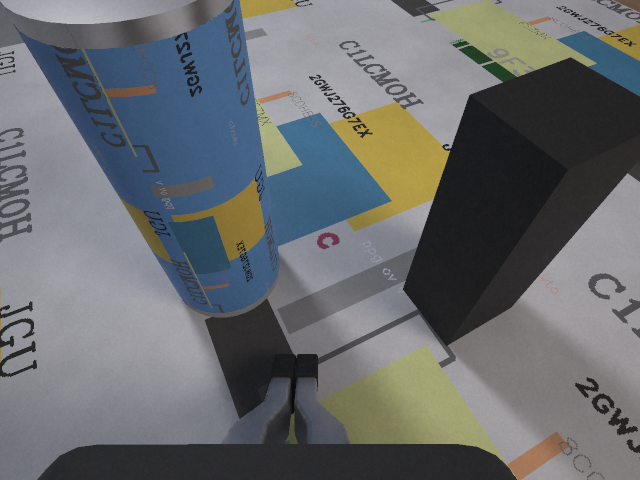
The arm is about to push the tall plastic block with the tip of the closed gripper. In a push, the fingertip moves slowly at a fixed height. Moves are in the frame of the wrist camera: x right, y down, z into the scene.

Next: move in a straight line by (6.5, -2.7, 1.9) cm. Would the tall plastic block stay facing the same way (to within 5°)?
Yes.
